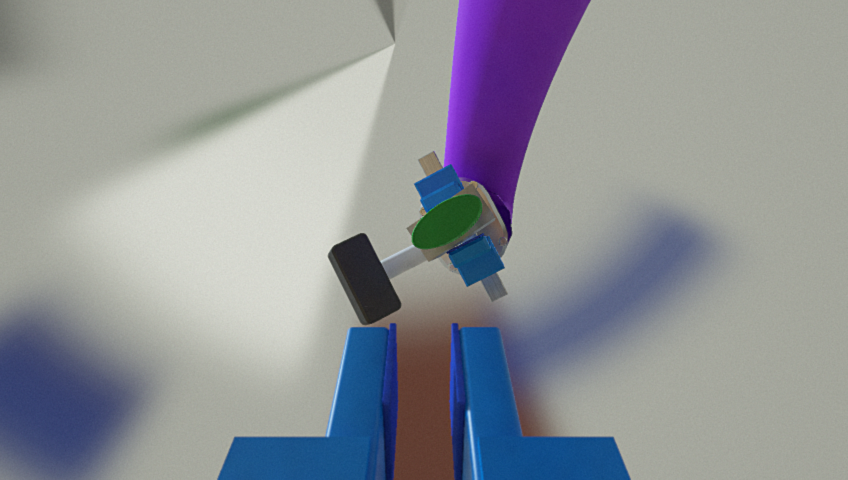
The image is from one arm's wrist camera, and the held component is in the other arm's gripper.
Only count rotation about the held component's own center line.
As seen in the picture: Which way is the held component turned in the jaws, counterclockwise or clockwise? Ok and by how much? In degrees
counterclockwise, 7 degrees
